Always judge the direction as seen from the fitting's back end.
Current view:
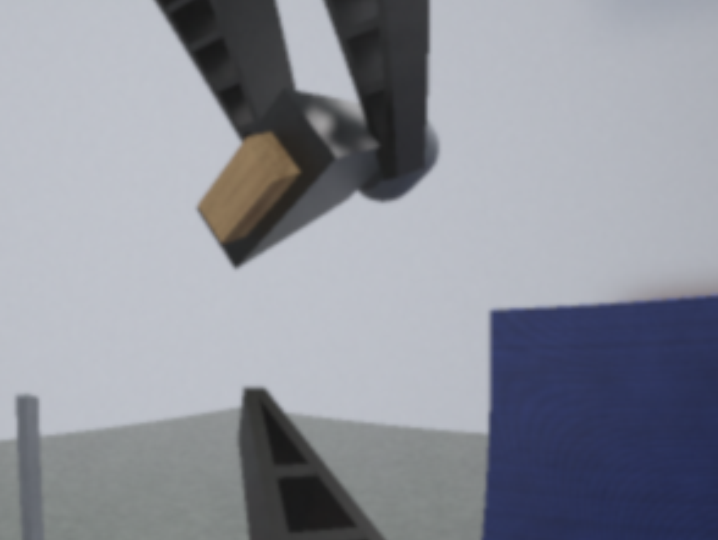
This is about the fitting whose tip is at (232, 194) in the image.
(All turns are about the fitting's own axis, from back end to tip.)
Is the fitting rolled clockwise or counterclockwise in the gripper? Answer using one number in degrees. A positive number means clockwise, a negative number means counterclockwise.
28
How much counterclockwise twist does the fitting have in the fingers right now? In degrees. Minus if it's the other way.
-28
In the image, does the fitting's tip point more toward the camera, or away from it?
toward
